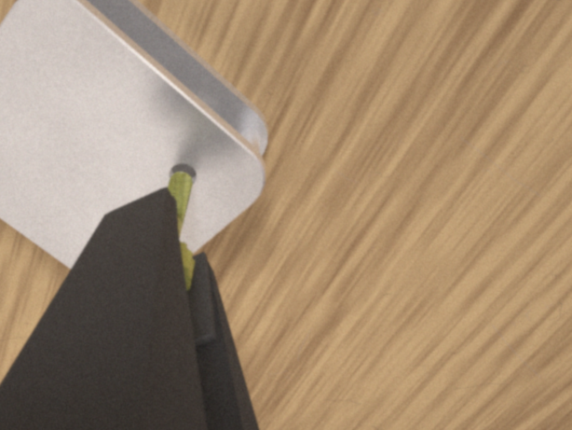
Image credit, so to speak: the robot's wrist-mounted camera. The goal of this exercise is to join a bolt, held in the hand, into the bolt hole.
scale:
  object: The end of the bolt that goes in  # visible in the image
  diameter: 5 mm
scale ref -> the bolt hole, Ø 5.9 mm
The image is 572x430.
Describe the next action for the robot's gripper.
It's lined up and straight, so slide it straight in.
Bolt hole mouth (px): [182, 175]
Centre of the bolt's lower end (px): [181, 181]
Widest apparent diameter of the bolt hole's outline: 28 px
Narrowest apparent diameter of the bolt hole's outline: 24 px
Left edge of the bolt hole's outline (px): [169, 172]
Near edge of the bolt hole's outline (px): [185, 164]
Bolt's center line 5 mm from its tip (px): [177, 194]
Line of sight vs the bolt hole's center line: 31 deg
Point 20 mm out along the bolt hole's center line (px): [169, 229]
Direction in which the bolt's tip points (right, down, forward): [0.16, -0.58, 0.80]
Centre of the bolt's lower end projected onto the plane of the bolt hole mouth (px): [182, 175]
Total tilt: 0 deg
